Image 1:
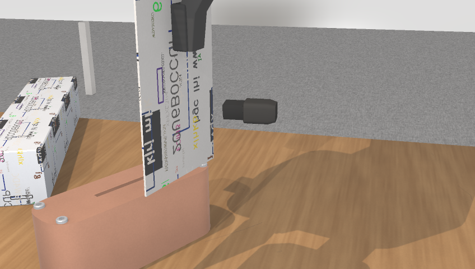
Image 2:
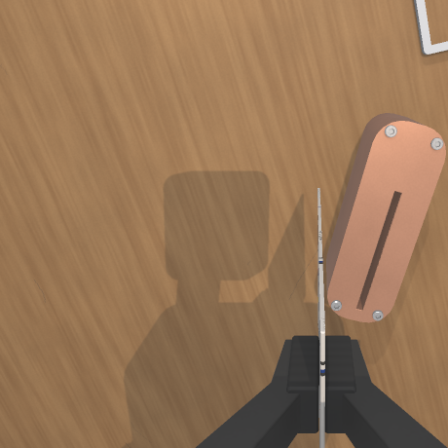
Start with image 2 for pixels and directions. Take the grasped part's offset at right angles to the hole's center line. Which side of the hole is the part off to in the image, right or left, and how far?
Left, 24.1 mm
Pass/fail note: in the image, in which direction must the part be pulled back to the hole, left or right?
Right
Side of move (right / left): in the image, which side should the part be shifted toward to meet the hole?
Right
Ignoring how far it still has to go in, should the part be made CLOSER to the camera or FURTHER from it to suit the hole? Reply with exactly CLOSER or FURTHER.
FURTHER
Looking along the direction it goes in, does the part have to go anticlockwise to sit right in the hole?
No
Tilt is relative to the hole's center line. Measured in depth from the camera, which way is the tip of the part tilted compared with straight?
Toward the camera
